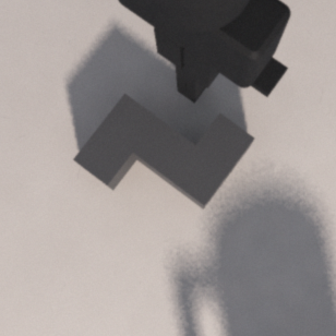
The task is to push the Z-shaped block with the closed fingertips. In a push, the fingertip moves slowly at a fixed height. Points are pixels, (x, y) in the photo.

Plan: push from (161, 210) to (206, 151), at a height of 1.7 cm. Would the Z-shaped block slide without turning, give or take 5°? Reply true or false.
false
